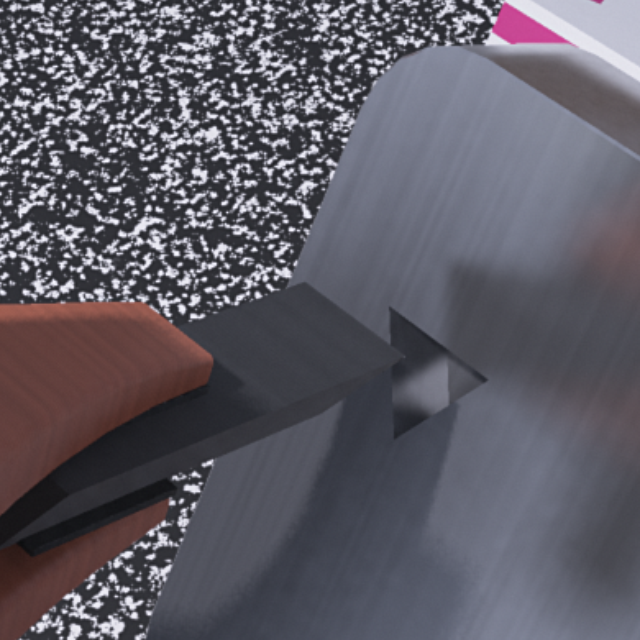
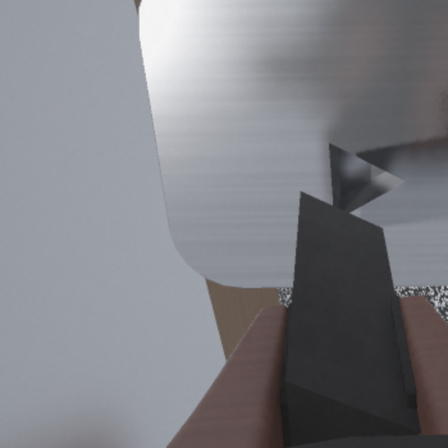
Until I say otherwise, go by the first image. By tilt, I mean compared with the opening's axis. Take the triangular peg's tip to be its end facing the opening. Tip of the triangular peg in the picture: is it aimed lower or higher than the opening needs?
higher

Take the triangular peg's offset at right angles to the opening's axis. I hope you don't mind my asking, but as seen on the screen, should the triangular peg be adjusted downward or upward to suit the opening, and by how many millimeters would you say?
Downward, 4 mm

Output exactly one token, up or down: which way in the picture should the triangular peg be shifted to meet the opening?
down

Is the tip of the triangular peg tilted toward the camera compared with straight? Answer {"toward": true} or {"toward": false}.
{"toward": true}

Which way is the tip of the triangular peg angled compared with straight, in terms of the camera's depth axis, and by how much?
Toward the camera, 4.0°
